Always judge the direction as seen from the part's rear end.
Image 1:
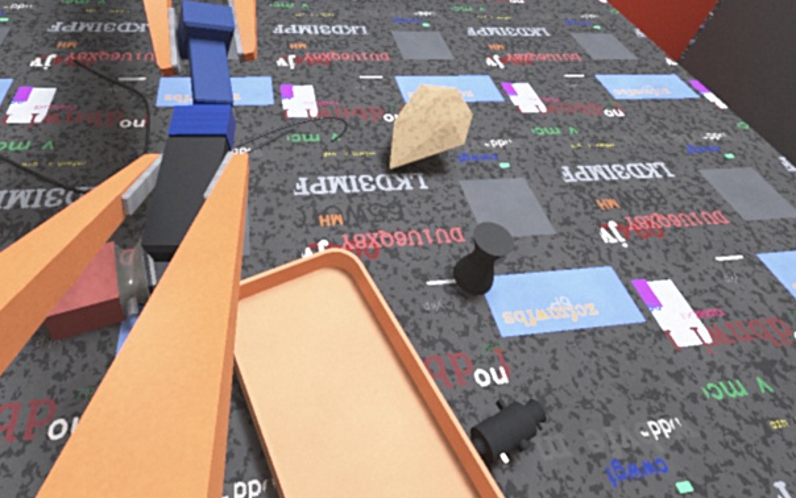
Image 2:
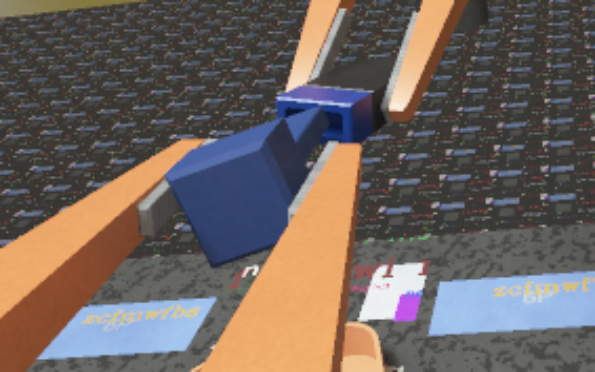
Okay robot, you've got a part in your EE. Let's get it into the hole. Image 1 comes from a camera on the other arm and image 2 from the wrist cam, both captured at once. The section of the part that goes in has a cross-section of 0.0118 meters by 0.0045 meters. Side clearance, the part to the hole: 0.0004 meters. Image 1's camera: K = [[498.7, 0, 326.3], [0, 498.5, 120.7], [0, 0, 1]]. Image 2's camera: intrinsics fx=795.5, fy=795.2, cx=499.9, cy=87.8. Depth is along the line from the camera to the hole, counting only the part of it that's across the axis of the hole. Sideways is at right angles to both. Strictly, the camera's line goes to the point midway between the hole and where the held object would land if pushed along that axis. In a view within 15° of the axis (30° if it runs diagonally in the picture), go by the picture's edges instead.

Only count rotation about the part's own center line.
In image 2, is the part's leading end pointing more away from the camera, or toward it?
away

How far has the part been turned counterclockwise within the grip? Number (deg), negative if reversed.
22
